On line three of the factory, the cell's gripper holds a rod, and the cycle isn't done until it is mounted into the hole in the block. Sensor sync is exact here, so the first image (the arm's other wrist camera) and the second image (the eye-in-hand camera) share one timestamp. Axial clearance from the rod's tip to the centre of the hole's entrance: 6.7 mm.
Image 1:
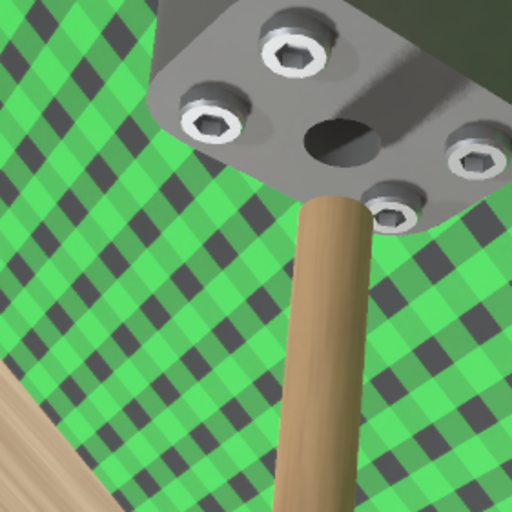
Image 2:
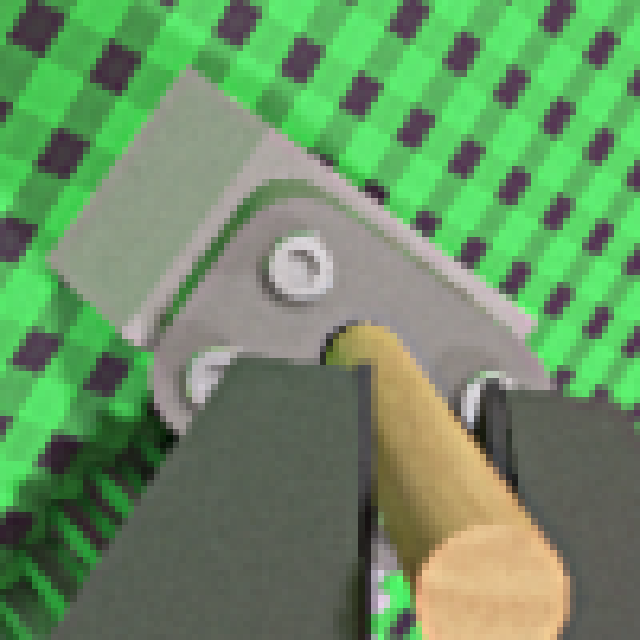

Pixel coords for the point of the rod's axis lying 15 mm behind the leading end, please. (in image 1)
(323, 383)

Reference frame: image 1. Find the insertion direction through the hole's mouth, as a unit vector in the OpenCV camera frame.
[0.05, -0.93, 0.37]

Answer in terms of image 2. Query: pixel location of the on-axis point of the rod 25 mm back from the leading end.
(398, 423)

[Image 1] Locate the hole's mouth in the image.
(342, 143)

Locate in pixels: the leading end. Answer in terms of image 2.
(366, 364)

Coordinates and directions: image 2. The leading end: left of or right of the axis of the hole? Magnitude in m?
0.0001 m right

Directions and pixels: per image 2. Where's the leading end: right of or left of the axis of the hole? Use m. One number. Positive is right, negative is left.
0.0001

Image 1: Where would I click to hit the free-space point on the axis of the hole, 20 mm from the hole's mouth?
(329, 359)

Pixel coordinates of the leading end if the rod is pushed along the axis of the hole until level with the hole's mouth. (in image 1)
(340, 149)

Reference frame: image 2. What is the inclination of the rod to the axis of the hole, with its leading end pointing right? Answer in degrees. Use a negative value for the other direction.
-1

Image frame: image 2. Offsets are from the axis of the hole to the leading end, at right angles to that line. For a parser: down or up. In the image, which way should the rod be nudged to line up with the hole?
down

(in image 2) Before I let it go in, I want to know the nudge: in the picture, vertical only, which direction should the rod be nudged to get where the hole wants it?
Down

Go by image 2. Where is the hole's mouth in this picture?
(359, 362)

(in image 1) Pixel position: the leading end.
(336, 217)

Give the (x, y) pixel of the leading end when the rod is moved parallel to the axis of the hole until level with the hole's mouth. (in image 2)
(360, 352)

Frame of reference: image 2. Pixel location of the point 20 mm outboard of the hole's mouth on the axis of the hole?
(377, 403)

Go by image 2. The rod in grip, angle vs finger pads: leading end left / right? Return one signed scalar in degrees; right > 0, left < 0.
0

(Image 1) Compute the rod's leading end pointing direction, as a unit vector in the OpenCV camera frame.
[0.06, -0.93, 0.37]
